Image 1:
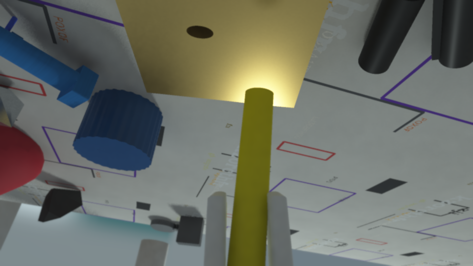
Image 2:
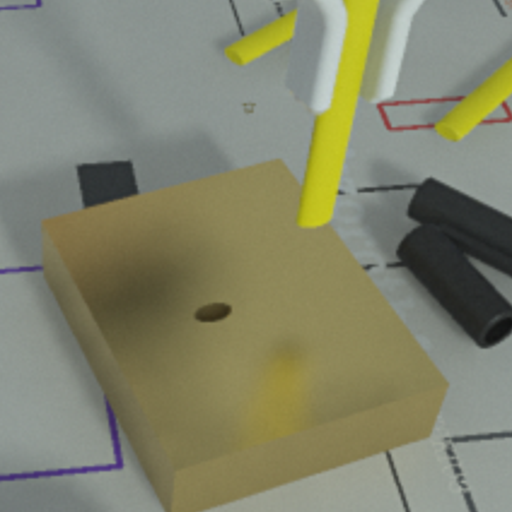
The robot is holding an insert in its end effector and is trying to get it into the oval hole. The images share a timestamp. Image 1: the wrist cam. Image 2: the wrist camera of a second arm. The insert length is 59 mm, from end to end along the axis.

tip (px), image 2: (313, 220)
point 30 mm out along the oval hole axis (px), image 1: (183, 105)
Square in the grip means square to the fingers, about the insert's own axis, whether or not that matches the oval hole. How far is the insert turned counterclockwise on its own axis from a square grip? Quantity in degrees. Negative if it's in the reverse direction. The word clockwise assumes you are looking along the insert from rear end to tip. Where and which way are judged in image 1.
0
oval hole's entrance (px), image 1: (199, 32)
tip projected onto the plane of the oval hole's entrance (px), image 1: (263, 40)
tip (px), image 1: (259, 91)
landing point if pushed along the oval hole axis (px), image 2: (299, 290)
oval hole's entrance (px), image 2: (213, 312)
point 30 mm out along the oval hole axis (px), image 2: (225, 213)
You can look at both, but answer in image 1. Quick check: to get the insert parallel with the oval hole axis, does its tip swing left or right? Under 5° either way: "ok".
ok
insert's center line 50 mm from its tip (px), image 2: (354, 19)
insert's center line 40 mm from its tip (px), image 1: (249, 224)
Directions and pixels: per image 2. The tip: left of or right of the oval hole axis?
right
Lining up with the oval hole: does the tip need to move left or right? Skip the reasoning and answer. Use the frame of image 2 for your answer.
left
